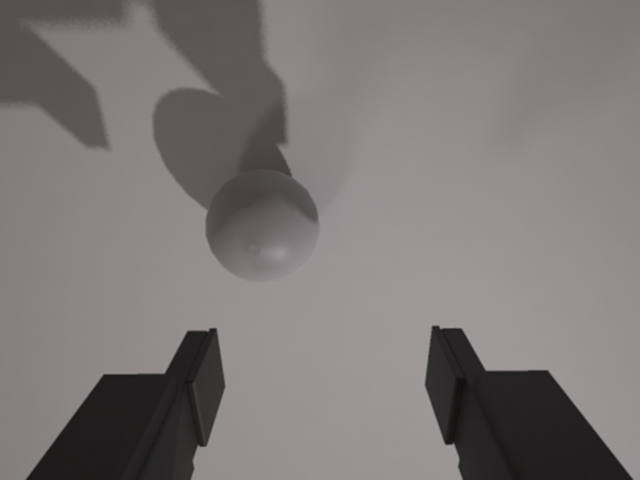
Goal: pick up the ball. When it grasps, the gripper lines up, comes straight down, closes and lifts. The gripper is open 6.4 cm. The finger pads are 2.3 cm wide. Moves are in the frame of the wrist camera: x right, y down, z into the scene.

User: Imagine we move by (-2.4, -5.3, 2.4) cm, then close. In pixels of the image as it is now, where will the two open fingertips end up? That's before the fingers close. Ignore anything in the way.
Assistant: (174, 195) and (344, 193)

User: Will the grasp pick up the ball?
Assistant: Yes
